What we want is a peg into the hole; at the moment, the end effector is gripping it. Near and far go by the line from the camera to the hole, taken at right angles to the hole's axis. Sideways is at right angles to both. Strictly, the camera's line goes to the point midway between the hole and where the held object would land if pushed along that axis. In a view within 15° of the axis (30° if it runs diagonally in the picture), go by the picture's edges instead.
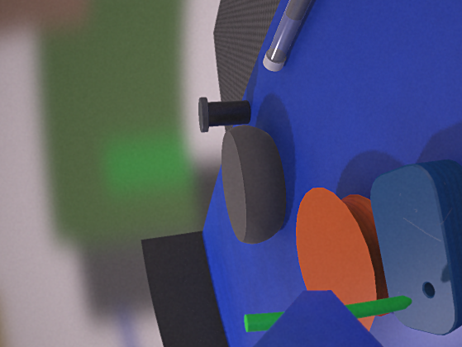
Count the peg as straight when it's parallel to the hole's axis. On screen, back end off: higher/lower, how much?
Higher, 10°
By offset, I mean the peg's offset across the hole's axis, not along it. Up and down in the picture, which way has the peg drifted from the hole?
Down
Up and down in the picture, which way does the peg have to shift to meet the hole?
Up
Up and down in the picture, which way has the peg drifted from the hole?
Down
